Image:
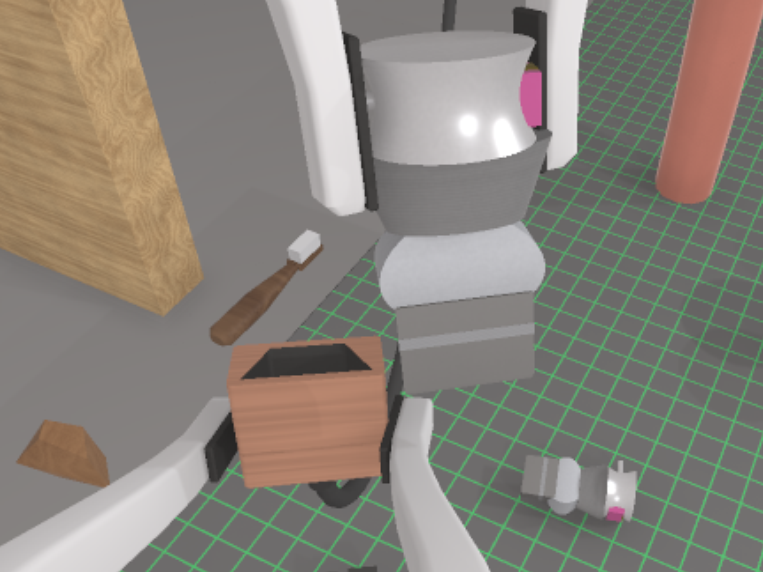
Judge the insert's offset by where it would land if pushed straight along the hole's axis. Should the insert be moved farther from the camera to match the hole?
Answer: Yes
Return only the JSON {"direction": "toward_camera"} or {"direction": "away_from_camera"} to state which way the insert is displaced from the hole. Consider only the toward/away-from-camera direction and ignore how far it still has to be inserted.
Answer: {"direction": "toward_camera"}
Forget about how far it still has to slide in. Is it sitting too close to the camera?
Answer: Yes
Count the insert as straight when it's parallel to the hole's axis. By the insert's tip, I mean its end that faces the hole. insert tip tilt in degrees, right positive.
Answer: 3
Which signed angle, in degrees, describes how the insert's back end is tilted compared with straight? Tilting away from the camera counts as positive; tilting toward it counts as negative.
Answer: -2°
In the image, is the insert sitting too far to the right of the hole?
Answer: Yes
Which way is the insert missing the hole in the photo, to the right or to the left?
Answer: It's missing it to the right.
